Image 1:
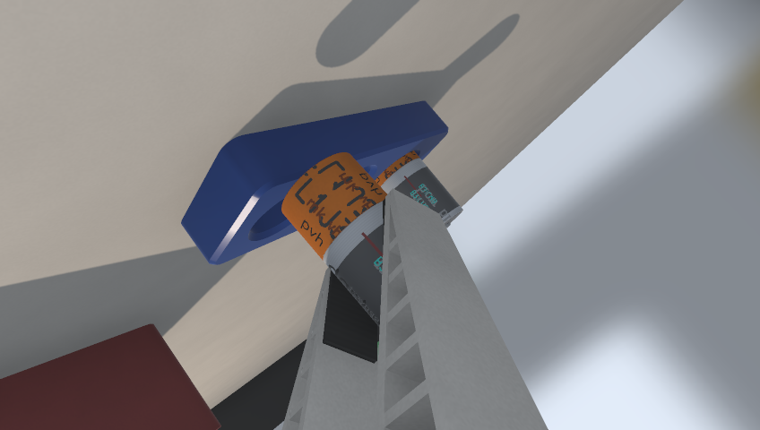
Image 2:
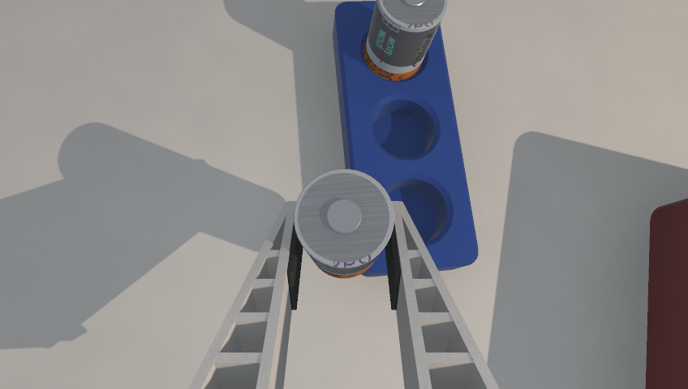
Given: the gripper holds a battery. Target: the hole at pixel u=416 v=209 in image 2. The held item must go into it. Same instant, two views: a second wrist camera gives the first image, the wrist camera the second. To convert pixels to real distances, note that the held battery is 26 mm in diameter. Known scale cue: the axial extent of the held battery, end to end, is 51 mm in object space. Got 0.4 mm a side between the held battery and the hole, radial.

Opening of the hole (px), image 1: (285, 213)
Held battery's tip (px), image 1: (317, 184)
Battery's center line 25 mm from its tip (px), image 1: (373, 247)
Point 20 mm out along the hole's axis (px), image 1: (319, 258)
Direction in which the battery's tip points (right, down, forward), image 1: [-0.66, -0.72, 0.23]
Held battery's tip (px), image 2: (344, 242)
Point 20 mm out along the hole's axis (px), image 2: (430, 196)
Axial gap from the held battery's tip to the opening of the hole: 7.4 mm
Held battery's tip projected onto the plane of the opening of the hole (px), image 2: (342, 245)
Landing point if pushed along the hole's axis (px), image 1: (302, 164)
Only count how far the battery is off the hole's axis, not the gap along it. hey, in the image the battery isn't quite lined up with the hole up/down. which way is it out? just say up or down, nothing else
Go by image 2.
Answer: down
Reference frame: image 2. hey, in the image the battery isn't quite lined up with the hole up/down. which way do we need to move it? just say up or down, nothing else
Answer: up
